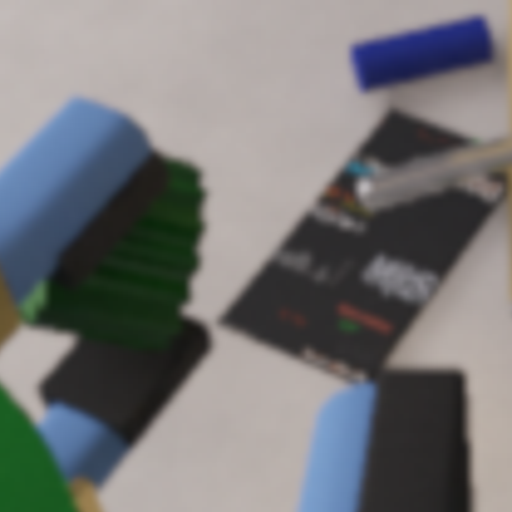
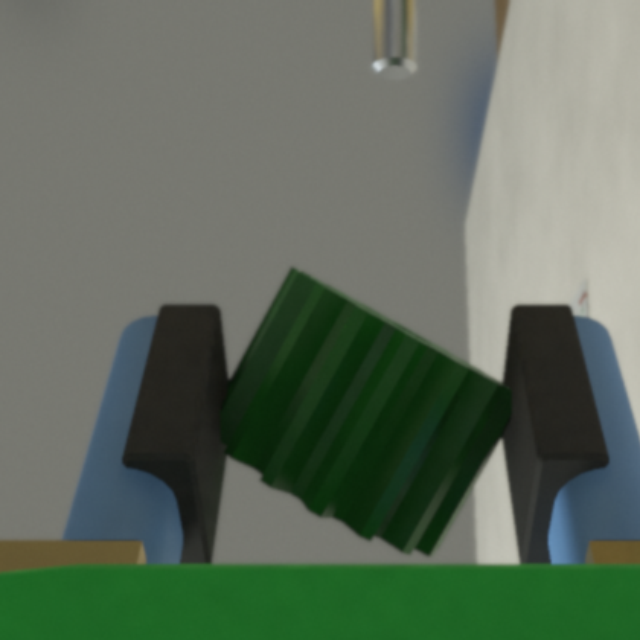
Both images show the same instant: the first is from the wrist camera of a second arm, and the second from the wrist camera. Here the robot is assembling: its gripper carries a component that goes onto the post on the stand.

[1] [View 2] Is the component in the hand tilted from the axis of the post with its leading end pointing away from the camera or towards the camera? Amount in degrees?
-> 12.5° towards
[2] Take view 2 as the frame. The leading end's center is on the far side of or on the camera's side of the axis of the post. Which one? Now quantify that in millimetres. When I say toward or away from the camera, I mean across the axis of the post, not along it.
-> 0.1 mm to the camera's side
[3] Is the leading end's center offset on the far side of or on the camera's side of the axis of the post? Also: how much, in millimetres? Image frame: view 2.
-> 0.1 mm to the camera's side
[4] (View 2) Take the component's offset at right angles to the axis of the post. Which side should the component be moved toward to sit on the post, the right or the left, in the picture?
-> left
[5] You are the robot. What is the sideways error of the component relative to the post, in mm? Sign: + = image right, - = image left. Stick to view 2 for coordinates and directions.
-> +1.5 mm
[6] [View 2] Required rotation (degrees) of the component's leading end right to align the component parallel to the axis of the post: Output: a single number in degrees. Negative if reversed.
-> -29.6
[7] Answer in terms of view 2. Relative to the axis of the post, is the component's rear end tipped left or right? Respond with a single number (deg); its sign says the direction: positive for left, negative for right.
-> +29.6
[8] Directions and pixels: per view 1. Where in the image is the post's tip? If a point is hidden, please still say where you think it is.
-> (362, 194)
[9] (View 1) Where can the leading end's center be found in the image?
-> (174, 257)
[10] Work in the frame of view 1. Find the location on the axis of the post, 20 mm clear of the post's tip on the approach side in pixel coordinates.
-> (246, 229)
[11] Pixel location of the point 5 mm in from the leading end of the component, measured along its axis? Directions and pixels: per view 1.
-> (144, 250)
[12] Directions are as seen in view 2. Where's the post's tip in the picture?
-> (394, 73)
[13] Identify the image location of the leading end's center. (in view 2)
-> (408, 331)
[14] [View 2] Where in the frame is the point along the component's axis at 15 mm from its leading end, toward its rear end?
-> (346, 442)
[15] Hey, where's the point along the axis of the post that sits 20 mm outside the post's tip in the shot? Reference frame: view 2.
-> (395, 231)
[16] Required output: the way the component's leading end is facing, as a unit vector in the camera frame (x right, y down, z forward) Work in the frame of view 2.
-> [0.49, -0.87, -0.07]
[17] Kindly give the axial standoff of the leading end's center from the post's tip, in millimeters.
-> 32.2
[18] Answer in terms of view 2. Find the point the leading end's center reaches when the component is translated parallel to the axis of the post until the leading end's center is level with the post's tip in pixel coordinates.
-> (406, 72)
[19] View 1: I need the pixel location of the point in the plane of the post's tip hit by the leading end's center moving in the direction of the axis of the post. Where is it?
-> (363, 201)
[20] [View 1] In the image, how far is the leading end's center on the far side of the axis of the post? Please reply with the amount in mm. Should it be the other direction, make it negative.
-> +1.0
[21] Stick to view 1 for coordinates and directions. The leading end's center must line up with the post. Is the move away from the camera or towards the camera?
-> towards
